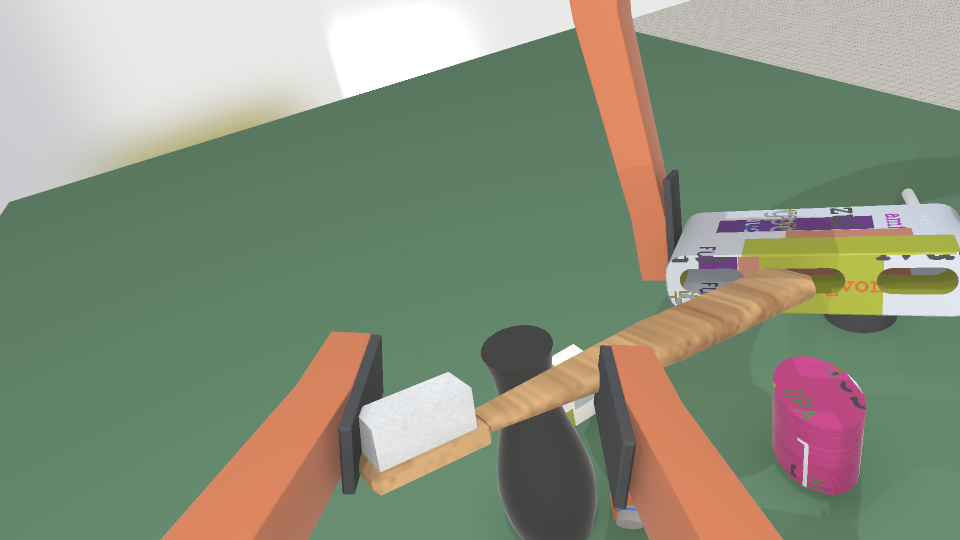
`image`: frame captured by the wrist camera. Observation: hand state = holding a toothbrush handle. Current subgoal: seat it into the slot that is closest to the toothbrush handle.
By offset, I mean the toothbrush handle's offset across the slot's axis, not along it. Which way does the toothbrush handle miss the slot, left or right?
left
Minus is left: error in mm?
-3.0 mm
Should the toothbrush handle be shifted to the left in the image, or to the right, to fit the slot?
It should be shifted to the right.
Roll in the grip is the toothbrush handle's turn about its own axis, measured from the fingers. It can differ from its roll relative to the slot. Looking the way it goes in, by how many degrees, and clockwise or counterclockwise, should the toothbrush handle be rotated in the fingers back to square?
It should be rotated 16.3° clockwise back to square.
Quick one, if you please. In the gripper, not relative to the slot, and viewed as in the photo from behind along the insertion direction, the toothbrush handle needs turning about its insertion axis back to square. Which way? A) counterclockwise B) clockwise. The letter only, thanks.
B
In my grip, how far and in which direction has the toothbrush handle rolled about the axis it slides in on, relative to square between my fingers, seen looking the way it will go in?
16.3° counterclockwise
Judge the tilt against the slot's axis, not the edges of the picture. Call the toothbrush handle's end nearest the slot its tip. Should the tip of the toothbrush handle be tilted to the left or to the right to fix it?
The tip should be tilted to the left.
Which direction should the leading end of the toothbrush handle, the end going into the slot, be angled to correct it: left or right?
left
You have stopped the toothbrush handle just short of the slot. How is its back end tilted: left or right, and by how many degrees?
Left, 34.0°
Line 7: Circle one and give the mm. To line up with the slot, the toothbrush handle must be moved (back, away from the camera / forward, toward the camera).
Back, away from the camera, 2.4 mm
